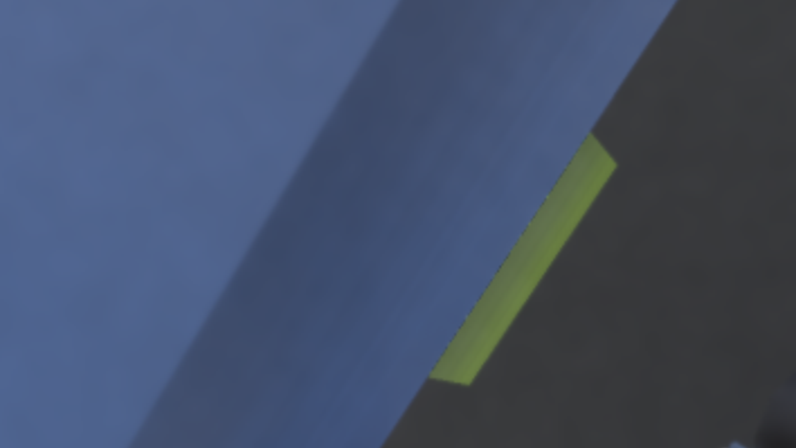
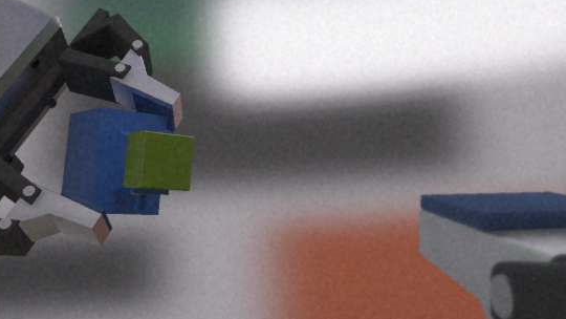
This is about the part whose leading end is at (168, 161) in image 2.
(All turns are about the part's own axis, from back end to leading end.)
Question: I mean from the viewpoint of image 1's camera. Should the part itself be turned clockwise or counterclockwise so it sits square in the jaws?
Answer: Counterclockwise
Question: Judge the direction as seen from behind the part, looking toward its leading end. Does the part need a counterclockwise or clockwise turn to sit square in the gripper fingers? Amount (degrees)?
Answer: Counterclockwise, 30.9°
